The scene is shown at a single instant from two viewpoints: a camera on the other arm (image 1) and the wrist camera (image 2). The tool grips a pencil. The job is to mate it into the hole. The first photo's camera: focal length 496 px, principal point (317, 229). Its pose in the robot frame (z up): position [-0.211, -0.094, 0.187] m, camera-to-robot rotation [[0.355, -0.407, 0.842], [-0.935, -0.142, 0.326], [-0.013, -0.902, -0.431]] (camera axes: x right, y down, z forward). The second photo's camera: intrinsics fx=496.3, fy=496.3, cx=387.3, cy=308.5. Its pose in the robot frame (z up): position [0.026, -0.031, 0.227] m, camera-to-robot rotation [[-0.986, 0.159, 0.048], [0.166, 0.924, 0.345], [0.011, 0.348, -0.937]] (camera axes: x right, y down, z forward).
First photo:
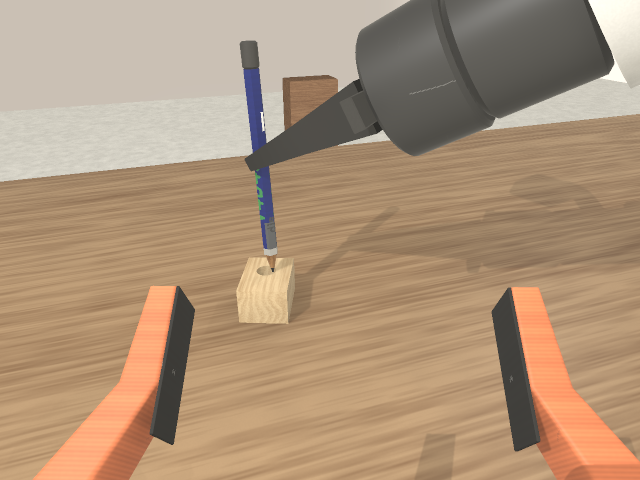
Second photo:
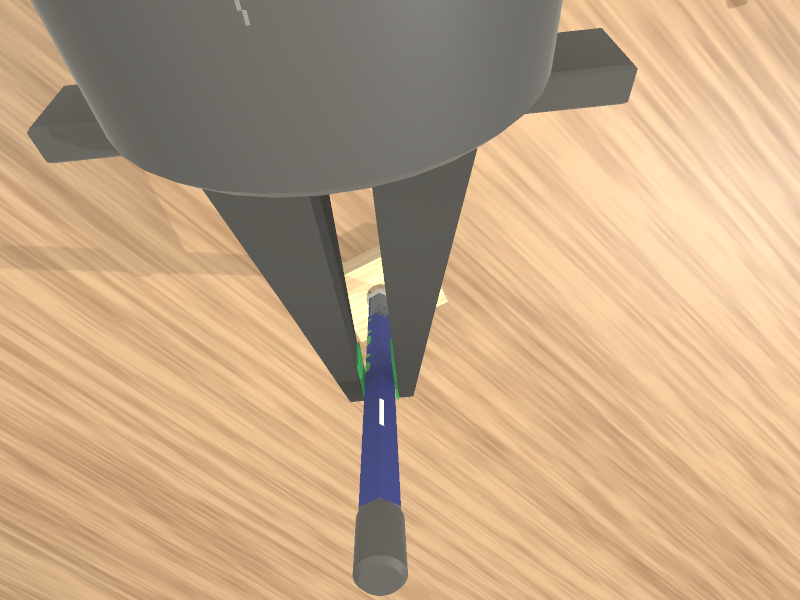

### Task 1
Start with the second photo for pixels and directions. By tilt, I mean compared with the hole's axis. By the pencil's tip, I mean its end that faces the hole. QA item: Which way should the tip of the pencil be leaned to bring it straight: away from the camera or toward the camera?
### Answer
The tip should be leaned 2.8° away from the camera.
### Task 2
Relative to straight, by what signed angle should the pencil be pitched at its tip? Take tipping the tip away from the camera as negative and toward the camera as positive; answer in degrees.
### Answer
-2.8°
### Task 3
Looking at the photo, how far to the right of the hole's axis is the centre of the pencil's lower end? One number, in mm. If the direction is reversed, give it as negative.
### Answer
-1
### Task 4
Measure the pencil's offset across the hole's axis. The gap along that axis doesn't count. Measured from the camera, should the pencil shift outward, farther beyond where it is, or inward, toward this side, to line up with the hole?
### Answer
Outward
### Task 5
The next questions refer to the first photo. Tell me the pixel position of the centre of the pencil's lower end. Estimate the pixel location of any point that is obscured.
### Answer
(273, 271)
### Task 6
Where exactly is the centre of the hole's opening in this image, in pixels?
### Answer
(266, 270)
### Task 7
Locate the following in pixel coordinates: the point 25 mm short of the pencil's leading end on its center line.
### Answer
(269, 237)
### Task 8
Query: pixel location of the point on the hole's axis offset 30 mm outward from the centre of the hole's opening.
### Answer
(263, 229)
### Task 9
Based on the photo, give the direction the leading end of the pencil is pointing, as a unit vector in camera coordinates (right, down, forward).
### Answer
[0.06, 0.91, 0.41]
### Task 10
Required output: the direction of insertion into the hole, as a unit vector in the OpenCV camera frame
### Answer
[0.01, 0.90, 0.43]
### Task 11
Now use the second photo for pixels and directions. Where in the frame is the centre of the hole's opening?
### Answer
(380, 298)
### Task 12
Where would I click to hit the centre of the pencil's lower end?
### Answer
(379, 287)
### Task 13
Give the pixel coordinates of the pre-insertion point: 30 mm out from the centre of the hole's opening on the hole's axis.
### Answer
(380, 324)
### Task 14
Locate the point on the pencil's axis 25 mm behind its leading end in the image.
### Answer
(379, 310)
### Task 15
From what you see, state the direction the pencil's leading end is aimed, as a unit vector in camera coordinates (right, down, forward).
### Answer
[-0.02, -0.39, 0.92]
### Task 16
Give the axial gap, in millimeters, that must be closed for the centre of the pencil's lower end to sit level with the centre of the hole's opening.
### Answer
0 mm
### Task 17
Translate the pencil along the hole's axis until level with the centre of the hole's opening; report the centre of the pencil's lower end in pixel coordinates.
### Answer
(379, 287)
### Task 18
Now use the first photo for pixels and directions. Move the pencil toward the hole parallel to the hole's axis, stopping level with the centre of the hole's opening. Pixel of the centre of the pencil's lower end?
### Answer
(273, 272)
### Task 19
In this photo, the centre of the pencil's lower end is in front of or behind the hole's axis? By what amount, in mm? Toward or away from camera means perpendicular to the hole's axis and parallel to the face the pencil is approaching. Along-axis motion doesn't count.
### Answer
In front, 3 mm
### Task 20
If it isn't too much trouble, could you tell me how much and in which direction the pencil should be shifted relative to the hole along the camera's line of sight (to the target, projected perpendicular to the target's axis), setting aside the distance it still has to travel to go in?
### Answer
3 mm away from the camera
